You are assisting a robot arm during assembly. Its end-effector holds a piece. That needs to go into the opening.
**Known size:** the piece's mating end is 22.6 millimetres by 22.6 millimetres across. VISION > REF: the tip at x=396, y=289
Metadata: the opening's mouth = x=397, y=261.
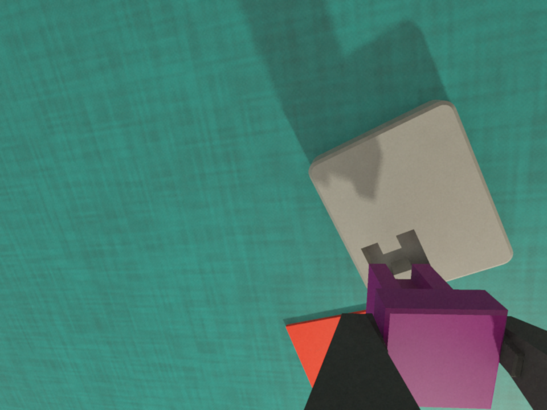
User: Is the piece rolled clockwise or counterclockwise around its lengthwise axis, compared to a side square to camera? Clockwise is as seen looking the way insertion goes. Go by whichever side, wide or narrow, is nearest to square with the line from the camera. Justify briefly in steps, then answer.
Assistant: Across its tip, its midline runs from x=368, y=289 to x=424, y=290
Square to the camera, that would run from x=371, y=302 to x=421, y=276
So it's rolled about 32° clockwise
Answer: clockwise
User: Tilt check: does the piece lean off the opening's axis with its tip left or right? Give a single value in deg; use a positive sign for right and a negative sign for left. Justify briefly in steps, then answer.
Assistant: Tip at x=396, y=289
30 mm back along its center line: x=426, y=337
If it were straight, that would be at x=407, y=343
The difference has a component of 19.2 px right
At about 3.45 px/mm, that's 19.2 / 3.45 = 5.6 mm
Its rear end leans asin(5.6 / 30) = 11° that way, so its tip points left
Answer: -11
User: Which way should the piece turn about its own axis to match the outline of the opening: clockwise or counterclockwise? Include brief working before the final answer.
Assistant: Across its tip, its midline runs from x=368, y=289 to x=424, y=290
Matched to the opening, that would run from x=370, y=300 to x=422, y=278
So it's rolled about 27° clockwise
Answer: counterclockwise
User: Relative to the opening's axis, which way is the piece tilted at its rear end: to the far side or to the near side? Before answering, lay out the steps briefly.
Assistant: Tip at x=396, y=289
30 mm back along its center line: x=426, y=337
If it were straight, that would be at x=407, y=343
The difference has a component of 2.9 px to the near side
At about 2.73 px/mm, that's 2.9 / 2.73 = 1.1 mm
Its rear end leans asin(1.1 / 30) = 2° that way, so its tip points to the far side
Answer: near side
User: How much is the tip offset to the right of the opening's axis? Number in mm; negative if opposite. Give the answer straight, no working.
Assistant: -3.2
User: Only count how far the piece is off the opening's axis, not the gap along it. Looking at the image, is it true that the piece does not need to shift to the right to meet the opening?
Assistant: No
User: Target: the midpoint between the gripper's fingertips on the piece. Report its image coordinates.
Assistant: x=423, y=323
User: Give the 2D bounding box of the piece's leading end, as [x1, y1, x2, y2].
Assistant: [366, 264, 426, 314]
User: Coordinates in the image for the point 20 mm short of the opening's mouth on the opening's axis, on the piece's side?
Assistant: x=403, y=286
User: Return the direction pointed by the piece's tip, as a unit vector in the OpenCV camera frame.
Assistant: [0.05, -0.24, 0.97]
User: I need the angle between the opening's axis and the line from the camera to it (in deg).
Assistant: 29
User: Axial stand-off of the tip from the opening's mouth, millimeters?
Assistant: 21.4 mm
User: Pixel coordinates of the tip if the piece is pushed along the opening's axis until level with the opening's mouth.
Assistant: x=390, y=263
